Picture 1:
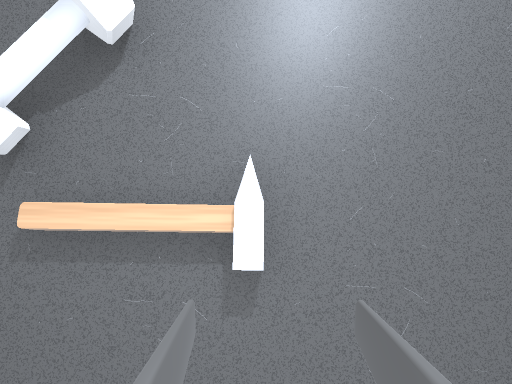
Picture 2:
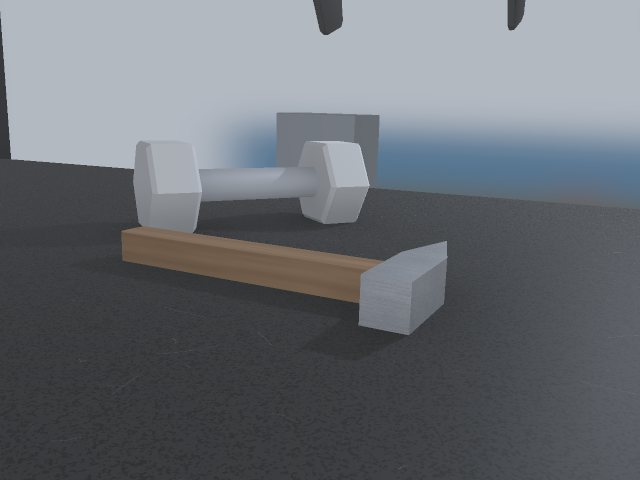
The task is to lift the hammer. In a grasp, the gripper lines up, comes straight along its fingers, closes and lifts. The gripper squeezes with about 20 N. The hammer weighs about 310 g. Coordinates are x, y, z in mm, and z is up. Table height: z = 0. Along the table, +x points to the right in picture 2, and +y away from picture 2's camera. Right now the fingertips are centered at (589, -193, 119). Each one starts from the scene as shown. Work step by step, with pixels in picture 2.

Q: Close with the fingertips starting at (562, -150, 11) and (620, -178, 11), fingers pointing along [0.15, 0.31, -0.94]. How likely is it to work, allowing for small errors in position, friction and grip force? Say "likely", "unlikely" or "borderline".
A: Open fingertips: (329, 286) and (471, 309)
Their height above the table: 11 mm
Way in: clear.
The fingers overlap it by 15 mm from their tips.
Width at the pads: 22 mm
Once gripped, the pads press on it head-on.
Weight: about 310 g
Center of mass: (392, 281)
The pads can hold that.
Answer: likely

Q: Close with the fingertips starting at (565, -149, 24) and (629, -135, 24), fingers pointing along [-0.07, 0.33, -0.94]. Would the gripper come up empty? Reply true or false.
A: Open fingertips: (336, 258) and (469, 255)
Their height above the table: 24 mm
Way in: clear.
The fingers overlap it by 2 mm from their tips.
They meet a corner or a slope.
That's too steep for friction to hold.
Answer: true

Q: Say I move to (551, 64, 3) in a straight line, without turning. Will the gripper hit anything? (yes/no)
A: Path of the gripper's tip: (418, 28) to (310, 219)
Height above the table: 119 mm to 3 mm
After 250 mm, a finger hits the dumbbell at (280, 187).
Answer: yes

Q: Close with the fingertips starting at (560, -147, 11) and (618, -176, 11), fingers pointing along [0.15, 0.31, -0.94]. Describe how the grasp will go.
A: Open fingertips: (324, 284) and (465, 306)
Their height above the table: 11 mm
Way in: clear.
The fingers overlap it by 15 mm from their tips.
Width at the pads: 23 mm
Once gripped, the pads press on it head-on.
Weight: about 310 g
Center of mass: (392, 281)
The pads can hold that.
Answer: It's held firmly, and lifts cleanly.

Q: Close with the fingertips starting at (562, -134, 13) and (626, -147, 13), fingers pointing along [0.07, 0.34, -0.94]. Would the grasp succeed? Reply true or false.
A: Open fingertips: (328, 274) and (467, 285)
Their height above the table: 13 mm
Way in: a finger hits the hammer at (330, 264).
Answer: false
